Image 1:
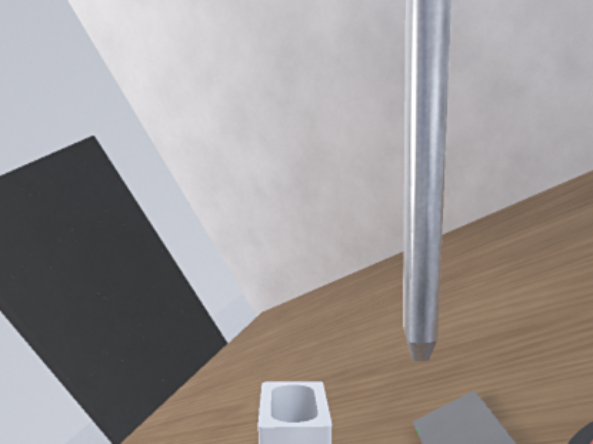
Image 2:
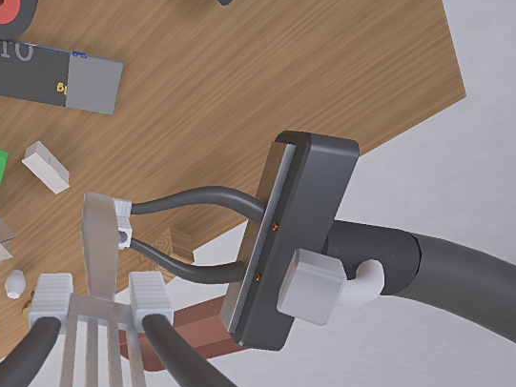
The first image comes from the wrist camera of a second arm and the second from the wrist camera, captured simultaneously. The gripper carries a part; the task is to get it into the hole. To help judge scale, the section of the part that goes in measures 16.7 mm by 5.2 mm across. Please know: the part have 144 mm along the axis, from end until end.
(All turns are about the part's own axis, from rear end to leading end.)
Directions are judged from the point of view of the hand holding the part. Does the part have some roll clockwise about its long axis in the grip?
Yes
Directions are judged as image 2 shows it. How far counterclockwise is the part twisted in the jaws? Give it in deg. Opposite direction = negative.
-15.9
